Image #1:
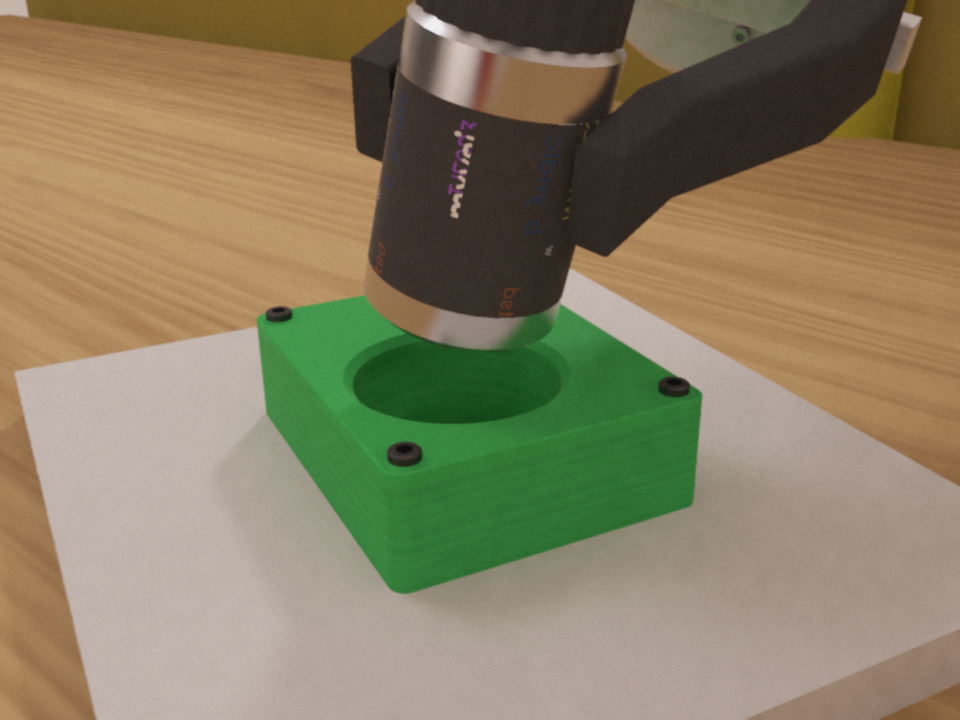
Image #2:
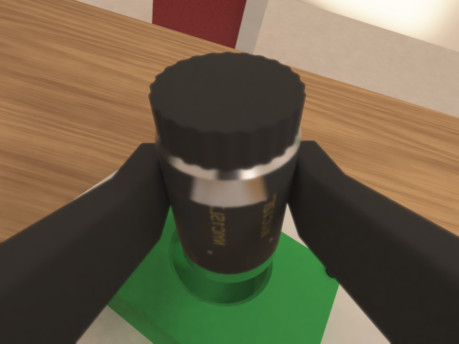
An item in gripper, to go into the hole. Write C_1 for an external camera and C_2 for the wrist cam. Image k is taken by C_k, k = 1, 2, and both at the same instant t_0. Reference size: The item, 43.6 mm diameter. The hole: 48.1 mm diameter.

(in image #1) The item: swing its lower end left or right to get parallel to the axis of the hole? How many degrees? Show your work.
Lower end at [458, 305]
50 mm back along its center line: [505, 88]
If it were straight, that would be at [454, 77]
The difference has a component of 49.9 px right
At about 4.94 px/mm, that's 49.9 / 4.94 = 10.1 mm
Its upper end leans asin(10.1 / 50) = 12° that way, so its lower end points left
Answer: 12 deg right
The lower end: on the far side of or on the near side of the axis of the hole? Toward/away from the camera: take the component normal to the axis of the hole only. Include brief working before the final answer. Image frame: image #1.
Image #1: lower end at [458, 305], hole at [457, 371]
Image #2: lower end at [229, 237], hole at [222, 251]
Let g be the gap along the axis, d the offset away from image #1's camera, and s the offset to the right in image #1
s ≈ 0.7 mm
In image #1 it looks 14.6 mm out along the axis: 0.91 g + 0.42 d = 14.6
In image #2 it looks 0.6 mm across the axis (right is positive): 0.79 d - 0.61 s = 0.6
Solving: g = 15.4 mm, d = 1.3 mm
Answer: far side
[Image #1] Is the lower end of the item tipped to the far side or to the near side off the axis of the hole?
far side
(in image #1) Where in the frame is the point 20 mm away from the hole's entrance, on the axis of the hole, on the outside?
[455, 289]
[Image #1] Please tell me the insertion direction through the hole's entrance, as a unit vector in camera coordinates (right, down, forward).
[0.01, 0.91, 0.41]
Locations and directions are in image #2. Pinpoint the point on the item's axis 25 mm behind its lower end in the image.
[229, 203]
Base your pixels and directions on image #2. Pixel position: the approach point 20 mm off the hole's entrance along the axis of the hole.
[231, 229]
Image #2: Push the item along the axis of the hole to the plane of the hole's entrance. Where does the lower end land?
[222, 254]
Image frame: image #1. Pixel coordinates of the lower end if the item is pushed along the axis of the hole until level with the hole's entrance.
[460, 368]
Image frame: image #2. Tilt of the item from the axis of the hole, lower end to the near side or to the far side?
far side
